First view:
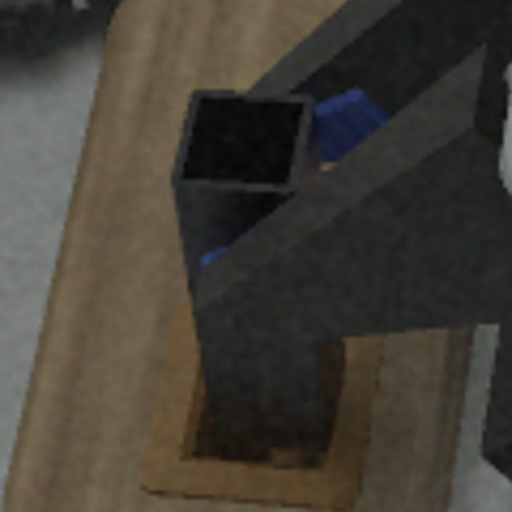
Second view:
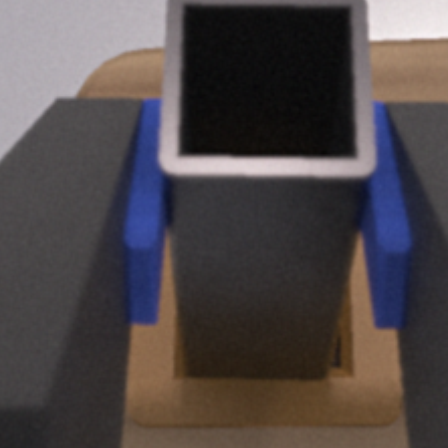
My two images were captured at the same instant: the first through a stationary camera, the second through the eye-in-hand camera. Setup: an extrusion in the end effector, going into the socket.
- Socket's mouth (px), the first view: x=263, y=402
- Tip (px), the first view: x=280, y=399
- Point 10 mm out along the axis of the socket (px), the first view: x=256, y=360
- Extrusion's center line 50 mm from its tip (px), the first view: x=243, y=142
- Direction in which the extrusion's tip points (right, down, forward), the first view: [0.05, 0.73, 0.68]
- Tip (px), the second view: x=255, y=306
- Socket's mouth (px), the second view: x=262, y=290
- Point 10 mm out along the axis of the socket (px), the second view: x=255, y=258
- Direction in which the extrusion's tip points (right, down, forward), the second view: [0.02, 0.54, 0.84]
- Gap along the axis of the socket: 2 mm
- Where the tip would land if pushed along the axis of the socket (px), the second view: x=257, y=312
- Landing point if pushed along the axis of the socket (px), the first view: x=281, y=407
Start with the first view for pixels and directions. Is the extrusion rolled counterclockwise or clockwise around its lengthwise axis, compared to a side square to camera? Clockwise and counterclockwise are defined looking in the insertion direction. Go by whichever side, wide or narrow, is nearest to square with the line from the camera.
Clockwise
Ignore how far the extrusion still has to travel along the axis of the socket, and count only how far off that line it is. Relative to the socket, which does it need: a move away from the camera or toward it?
away
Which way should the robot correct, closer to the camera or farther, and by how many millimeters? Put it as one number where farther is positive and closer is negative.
+1 mm
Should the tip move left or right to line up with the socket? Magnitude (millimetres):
Left, 2 mm
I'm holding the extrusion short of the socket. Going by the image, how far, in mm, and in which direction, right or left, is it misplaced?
2 mm, right
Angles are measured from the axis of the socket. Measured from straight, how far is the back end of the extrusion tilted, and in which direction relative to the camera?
6°, away from the camera
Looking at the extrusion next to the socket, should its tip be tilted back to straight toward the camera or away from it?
Its tip should be tilted back away from the camera.
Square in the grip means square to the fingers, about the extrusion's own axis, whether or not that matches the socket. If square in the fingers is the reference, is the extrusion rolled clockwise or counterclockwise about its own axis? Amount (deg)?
0 degrees
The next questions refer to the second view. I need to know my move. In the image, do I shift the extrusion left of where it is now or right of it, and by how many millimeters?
Right of it, 1 mm
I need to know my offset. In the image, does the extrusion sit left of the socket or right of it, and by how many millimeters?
Left of it, 1 mm
